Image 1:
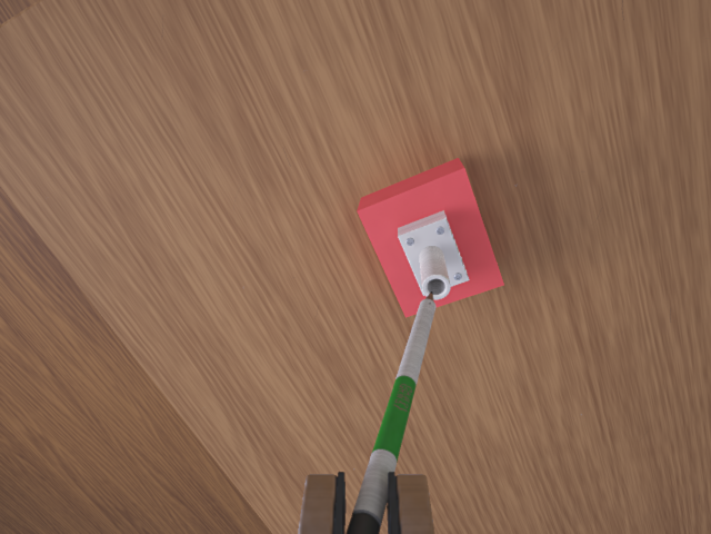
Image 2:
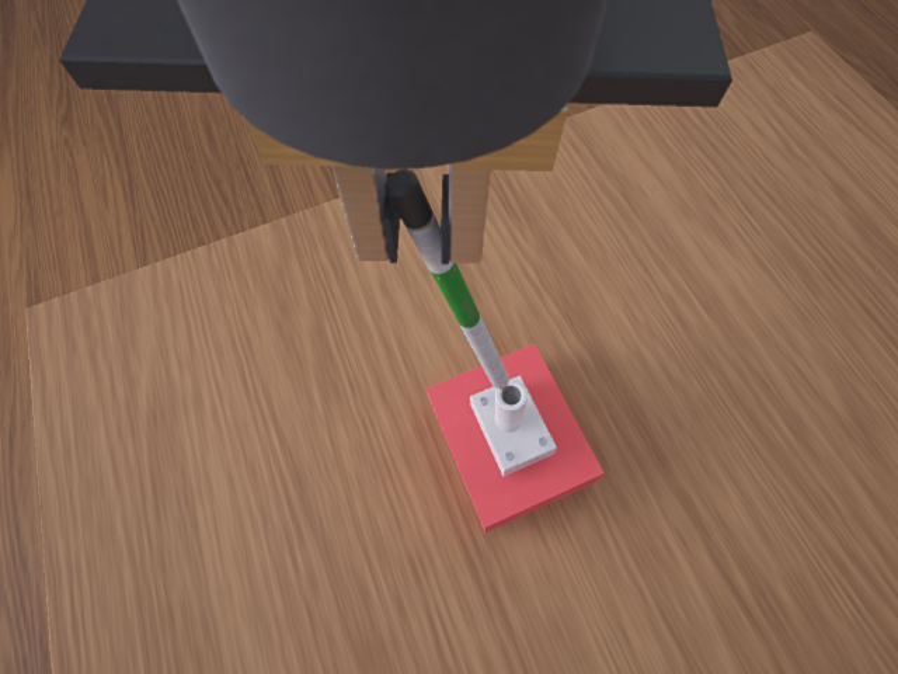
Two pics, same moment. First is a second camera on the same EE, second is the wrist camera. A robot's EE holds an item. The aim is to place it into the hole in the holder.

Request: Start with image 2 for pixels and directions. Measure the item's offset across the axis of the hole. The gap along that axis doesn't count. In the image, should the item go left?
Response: No
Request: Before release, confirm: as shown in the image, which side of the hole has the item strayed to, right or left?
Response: Left
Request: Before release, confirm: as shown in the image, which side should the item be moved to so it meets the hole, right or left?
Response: Right
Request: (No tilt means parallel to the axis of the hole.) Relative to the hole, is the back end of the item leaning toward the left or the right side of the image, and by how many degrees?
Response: Toward the left side, 11 degrees
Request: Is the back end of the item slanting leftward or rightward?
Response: It slants leftward.
